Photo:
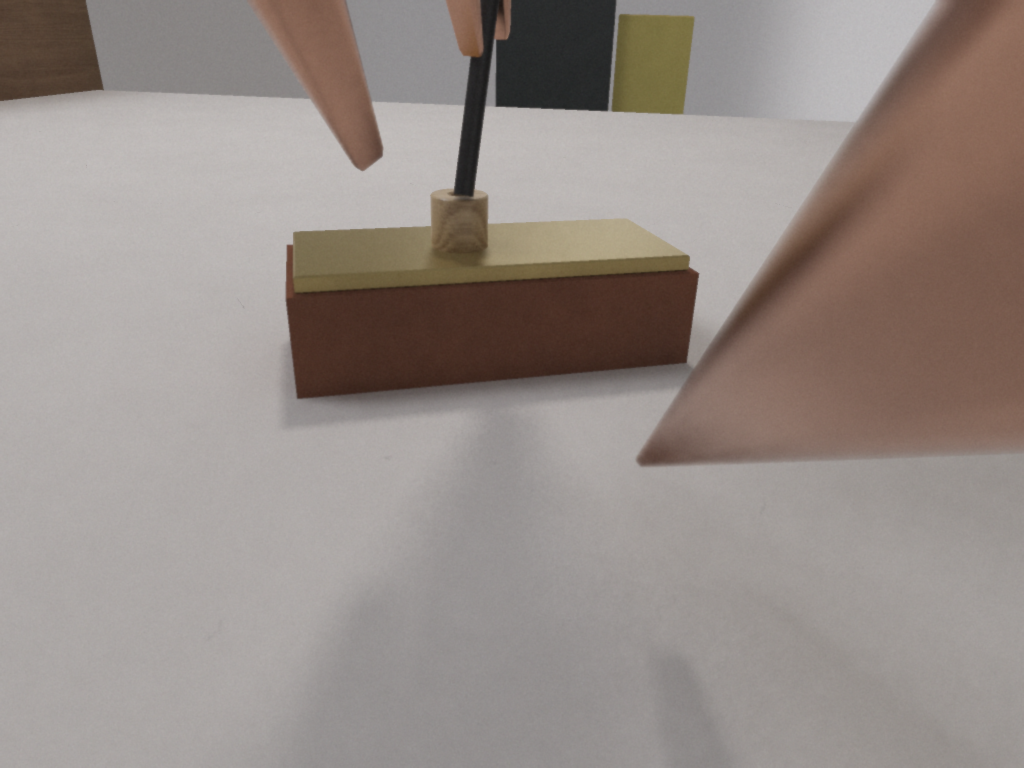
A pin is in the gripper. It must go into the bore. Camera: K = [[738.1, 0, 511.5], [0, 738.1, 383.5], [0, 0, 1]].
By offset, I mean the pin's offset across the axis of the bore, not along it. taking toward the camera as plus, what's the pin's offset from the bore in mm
+7 mm

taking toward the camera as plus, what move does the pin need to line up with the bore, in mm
-7 mm

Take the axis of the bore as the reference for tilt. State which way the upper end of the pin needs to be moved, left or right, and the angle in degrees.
Left, 8 degrees

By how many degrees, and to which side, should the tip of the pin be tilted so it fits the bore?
8° to the right

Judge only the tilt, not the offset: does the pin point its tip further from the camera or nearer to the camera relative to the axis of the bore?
nearer
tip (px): (463, 195)
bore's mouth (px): (459, 193)
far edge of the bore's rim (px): (459, 191)
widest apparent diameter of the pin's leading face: 21 px
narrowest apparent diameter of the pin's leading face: 1 px
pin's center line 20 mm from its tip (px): (473, 117)
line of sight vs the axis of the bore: 78°
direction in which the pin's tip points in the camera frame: [-0.14, 0.97, 0.19]

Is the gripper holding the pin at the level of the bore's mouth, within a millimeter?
yes
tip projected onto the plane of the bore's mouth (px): (463, 199)
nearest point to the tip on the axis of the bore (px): (459, 190)
